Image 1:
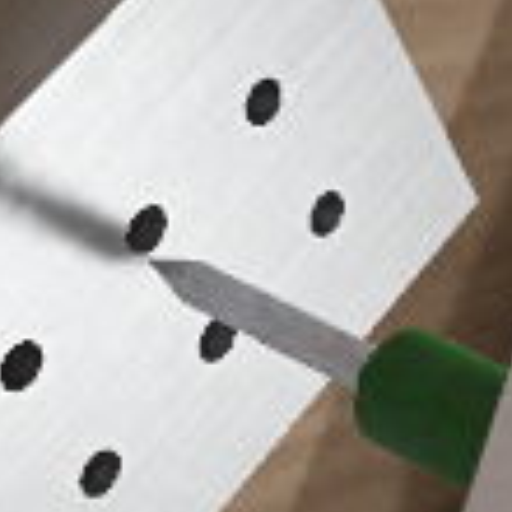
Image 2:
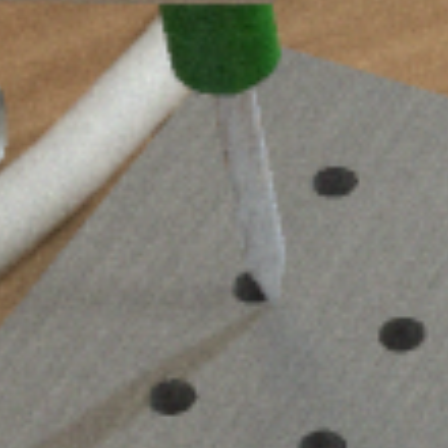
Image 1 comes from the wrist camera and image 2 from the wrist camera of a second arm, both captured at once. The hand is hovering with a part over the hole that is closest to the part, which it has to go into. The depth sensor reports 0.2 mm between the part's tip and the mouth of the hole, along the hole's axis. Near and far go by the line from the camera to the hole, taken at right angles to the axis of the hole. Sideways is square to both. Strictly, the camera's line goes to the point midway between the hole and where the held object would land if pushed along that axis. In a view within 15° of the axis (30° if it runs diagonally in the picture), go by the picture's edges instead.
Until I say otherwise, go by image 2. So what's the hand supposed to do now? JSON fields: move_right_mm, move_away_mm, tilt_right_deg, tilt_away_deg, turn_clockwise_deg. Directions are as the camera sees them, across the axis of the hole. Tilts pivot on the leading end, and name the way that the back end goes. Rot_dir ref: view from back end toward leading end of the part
{"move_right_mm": -1.1, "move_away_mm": 2.0, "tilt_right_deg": 2, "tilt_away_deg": 0, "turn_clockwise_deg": 0}

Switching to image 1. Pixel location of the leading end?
[151, 260]

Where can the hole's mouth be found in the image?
[146, 229]

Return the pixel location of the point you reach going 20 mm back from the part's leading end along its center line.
[352, 362]

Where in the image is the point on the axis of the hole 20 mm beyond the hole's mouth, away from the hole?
[357, 328]

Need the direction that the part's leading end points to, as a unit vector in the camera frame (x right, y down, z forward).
[-0.74, -0.23, 0.63]

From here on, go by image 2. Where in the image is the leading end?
[273, 301]

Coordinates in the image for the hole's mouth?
[255, 286]

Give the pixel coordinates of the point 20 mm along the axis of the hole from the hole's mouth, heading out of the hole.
[225, 84]

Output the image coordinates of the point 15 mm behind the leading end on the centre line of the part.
[244, 154]

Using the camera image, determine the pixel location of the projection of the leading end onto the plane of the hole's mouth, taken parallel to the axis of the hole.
[273, 303]

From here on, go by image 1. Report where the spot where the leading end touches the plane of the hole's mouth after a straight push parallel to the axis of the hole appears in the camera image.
[149, 259]
